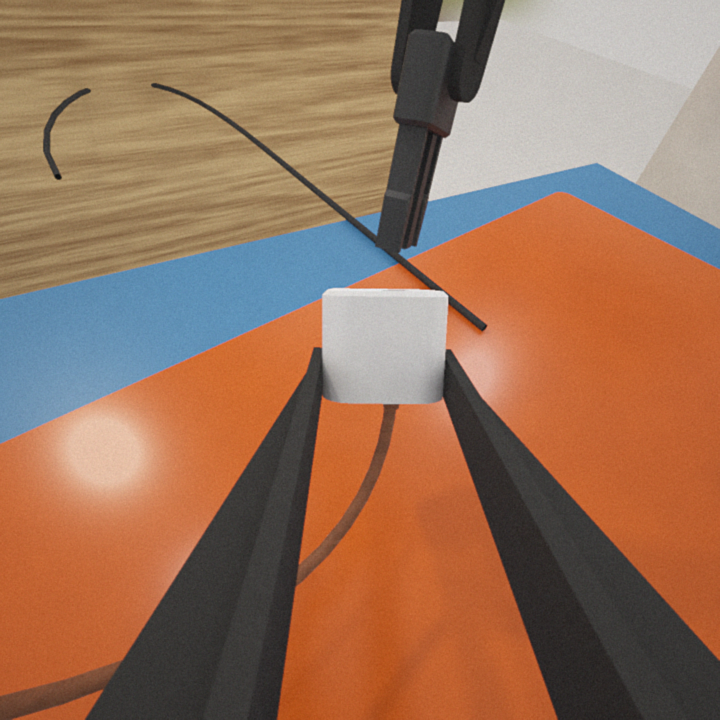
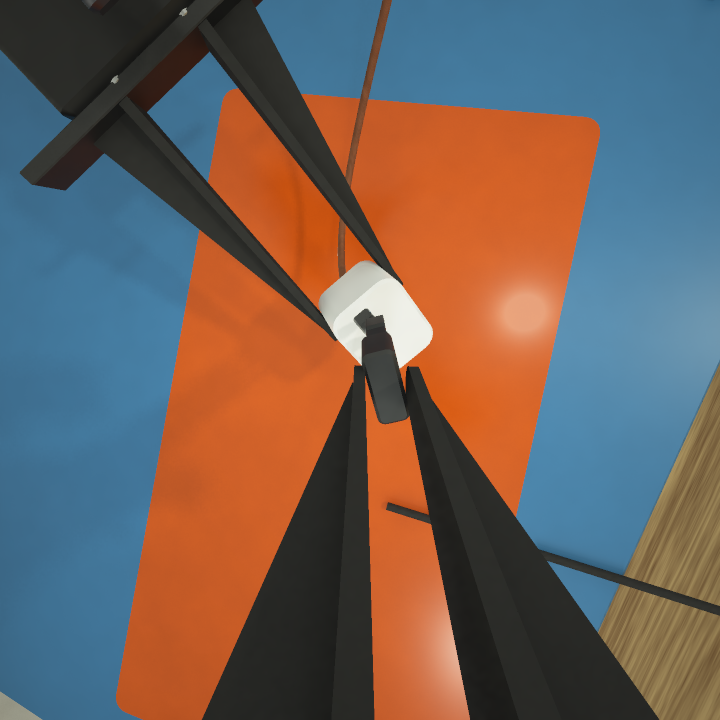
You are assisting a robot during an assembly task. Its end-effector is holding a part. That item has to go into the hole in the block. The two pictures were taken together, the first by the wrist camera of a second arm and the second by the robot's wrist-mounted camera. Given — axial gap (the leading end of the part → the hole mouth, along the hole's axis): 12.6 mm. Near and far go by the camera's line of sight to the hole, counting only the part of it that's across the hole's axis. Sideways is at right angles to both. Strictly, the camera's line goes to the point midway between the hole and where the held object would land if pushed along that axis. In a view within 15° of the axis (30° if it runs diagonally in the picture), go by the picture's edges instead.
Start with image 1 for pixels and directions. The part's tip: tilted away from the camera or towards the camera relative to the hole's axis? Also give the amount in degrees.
away, 15°

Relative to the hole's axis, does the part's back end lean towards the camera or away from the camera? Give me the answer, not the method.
towards

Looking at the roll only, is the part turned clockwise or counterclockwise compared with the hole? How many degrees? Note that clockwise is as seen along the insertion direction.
clockwise, 23°

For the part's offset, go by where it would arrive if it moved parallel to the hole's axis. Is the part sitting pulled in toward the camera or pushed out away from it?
Pulled in toward the camera, 2.6 mm.

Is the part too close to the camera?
Yes.

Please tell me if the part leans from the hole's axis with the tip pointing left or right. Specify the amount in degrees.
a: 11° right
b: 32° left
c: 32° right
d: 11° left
d

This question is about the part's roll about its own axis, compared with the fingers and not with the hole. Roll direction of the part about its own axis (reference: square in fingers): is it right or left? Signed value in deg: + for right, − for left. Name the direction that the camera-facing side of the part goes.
16

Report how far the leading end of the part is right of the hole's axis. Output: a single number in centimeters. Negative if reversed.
0.03

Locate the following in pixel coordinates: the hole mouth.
x=394, y=290

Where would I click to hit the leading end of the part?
x=396, y=246

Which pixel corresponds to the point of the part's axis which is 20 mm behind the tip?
x=413, y=171

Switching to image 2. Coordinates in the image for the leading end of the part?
x=379, y=337

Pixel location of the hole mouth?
x=373, y=329

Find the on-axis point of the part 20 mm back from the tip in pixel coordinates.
x=382, y=355

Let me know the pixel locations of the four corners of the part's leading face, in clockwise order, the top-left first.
x=365, y=319, x=382, y=314, x=393, y=355, x=376, y=359

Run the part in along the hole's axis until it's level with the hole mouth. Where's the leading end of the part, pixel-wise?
x=369, y=325

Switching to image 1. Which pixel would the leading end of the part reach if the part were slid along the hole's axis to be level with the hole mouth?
x=395, y=290

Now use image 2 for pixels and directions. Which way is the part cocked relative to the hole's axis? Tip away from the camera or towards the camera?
away
